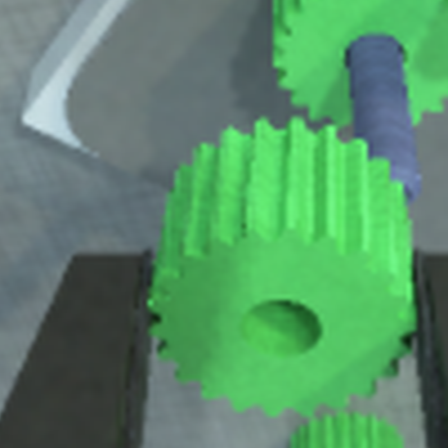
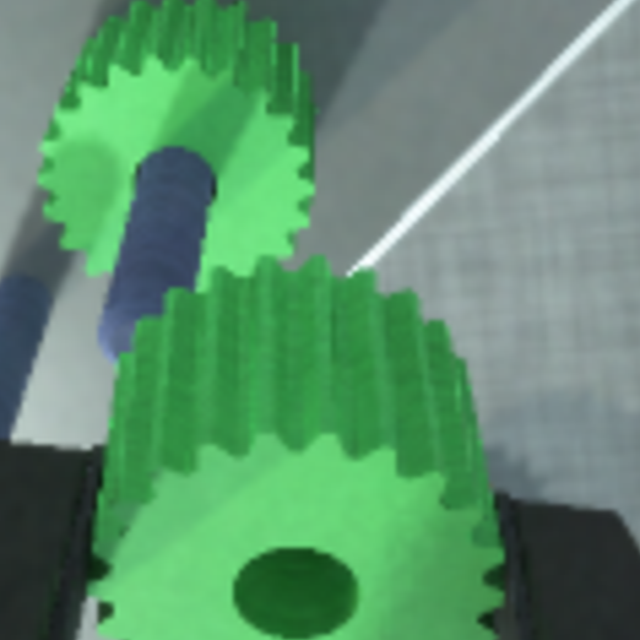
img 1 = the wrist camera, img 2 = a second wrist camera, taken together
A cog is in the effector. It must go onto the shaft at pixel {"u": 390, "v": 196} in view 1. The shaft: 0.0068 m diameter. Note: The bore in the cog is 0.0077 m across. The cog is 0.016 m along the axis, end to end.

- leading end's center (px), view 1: [287, 214]
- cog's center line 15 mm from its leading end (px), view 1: [281, 320]
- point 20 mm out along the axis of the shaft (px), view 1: [408, 348]
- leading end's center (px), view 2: [291, 399]
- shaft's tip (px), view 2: [140, 346]
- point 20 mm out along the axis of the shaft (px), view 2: [97, 551]
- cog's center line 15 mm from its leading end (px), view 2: [295, 579]
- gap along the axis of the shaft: 3.3 mm
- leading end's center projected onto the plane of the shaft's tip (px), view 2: [292, 370]
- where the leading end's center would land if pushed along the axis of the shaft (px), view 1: [286, 192]
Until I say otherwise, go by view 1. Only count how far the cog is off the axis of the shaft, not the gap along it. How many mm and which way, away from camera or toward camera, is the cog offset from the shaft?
1.6 mm toward the camera.
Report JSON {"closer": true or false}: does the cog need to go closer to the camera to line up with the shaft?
{"closer": false}
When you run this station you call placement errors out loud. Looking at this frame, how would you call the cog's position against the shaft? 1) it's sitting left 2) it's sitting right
1
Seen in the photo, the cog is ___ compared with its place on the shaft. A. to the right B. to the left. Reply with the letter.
B
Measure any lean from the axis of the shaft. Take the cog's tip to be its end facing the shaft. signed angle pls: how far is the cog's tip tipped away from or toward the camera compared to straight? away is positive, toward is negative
+5°
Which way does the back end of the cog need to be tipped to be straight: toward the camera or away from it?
The back end needs to be tipped away from the camera.
